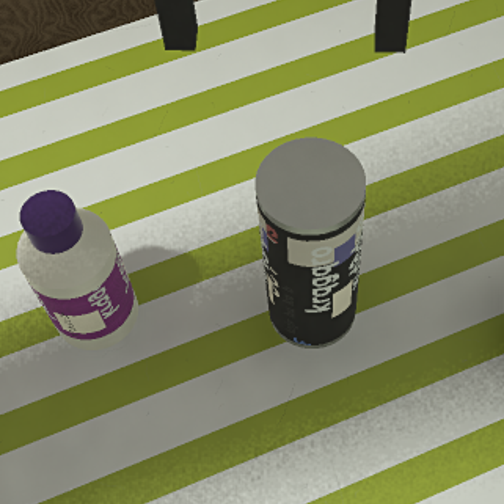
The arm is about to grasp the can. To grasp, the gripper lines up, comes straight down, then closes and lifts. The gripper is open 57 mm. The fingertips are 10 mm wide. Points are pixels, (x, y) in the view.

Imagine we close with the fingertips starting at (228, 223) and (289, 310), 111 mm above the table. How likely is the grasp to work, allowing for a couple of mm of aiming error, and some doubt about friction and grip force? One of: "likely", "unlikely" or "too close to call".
unlikely
